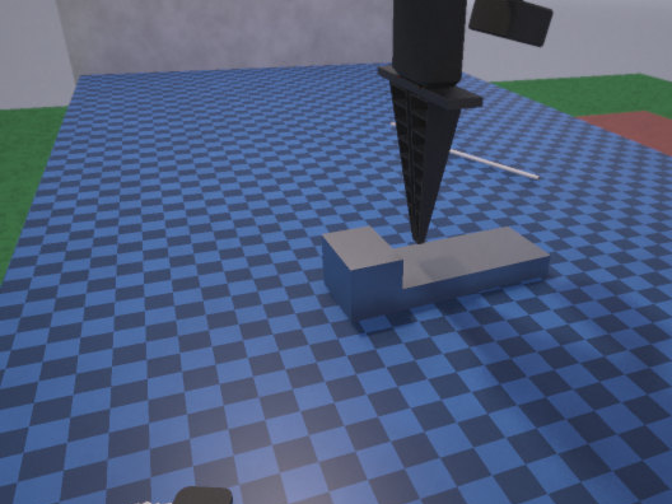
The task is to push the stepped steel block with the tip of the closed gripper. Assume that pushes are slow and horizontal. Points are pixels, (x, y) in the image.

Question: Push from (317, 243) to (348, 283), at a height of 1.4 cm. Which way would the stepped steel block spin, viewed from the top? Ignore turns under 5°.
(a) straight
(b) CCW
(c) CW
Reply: b
